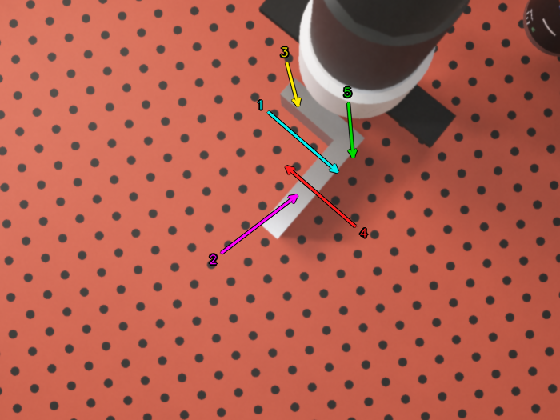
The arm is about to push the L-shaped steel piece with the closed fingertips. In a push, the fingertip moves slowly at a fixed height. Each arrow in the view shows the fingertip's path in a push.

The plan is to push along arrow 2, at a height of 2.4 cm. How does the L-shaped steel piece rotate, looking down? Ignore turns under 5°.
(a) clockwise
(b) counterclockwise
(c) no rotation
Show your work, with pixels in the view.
The push goes from [221, 252] to [296, 195].
In the view, it goes mostly right.
The center of mass is at [312, 159].
The push's line passes below the center of mass.
Pushing right, below the center of mass, turns it counterclockwise.
Answer: b
